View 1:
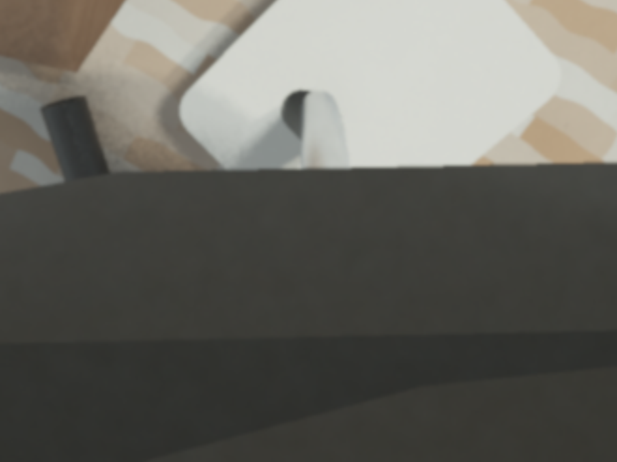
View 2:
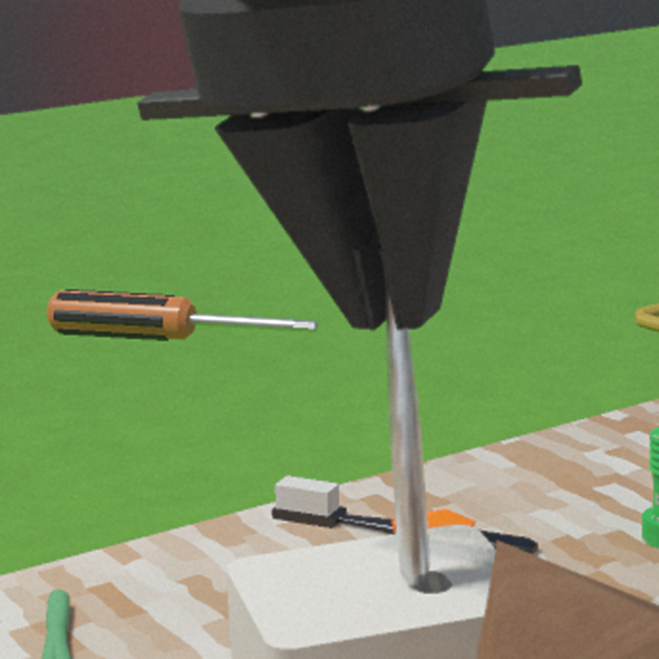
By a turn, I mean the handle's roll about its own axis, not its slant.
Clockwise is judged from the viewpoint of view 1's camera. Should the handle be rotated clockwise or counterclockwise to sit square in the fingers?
clockwise
